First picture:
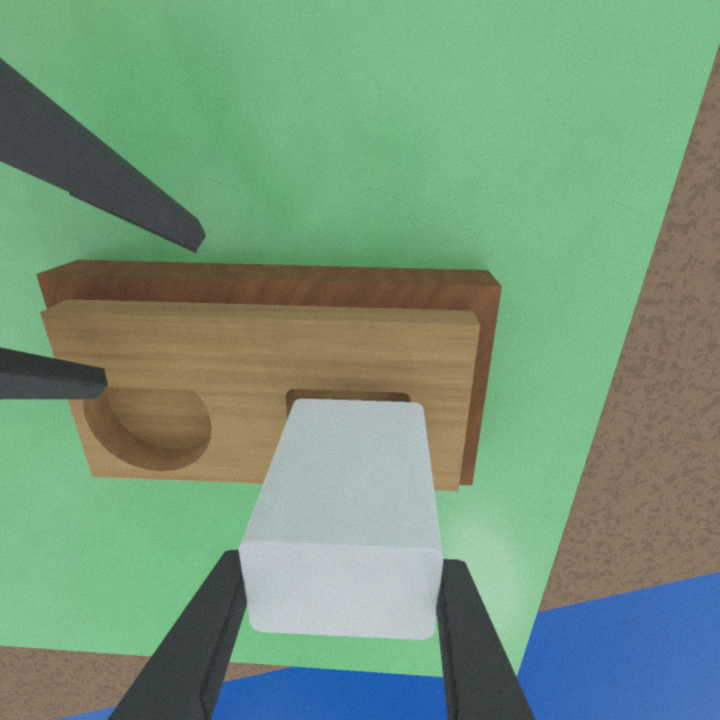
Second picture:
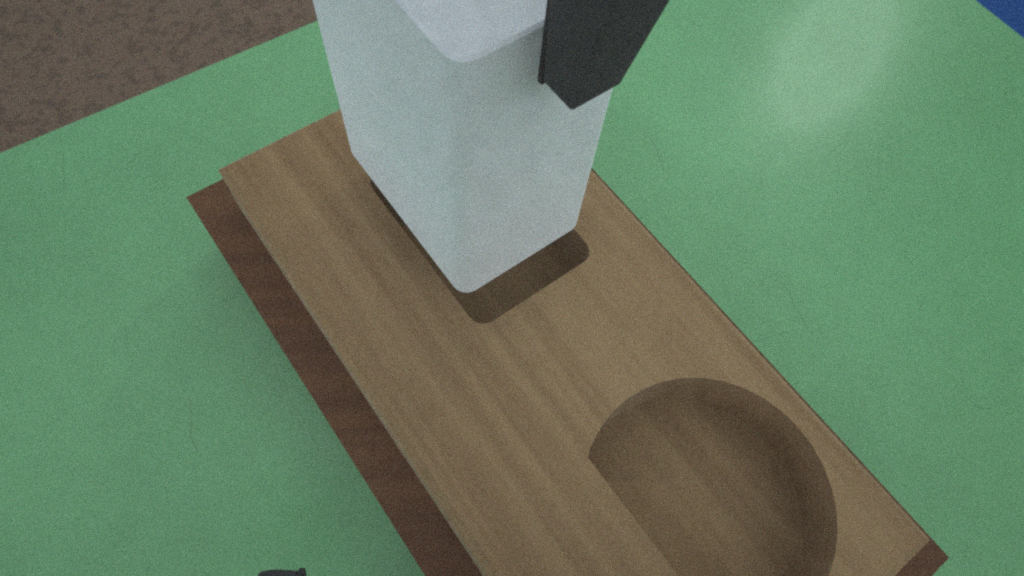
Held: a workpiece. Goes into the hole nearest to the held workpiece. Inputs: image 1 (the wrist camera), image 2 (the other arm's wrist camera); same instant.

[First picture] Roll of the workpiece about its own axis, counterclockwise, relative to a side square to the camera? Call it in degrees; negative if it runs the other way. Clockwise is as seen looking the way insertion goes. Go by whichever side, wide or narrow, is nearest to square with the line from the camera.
5
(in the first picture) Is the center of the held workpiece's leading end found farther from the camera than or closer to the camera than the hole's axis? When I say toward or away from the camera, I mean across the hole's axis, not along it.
closer
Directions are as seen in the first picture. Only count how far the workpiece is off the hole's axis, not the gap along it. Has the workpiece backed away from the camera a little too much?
No
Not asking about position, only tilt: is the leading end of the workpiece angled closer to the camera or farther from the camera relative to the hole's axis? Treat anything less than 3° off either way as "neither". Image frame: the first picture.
neither
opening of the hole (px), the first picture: (348, 427)
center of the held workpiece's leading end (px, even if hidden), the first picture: (357, 437)
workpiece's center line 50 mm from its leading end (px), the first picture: (346, 544)
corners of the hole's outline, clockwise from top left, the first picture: (284, 388), (411, 392), (406, 463), (290, 459)
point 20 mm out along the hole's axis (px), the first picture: (343, 459)
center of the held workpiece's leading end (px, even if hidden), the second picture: (462, 184)
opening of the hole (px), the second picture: (478, 215)
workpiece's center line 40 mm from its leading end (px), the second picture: (459, 48)
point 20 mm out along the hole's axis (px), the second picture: (478, 163)
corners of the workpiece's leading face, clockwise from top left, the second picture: (348, 146), (461, 88), (579, 223), (463, 296)
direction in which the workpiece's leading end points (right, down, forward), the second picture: [-0.06, 0.43, 0.90]
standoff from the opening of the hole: 8.3 mm
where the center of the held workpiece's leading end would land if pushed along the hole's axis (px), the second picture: (462, 205)
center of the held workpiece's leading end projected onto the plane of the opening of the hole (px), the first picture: (359, 424)
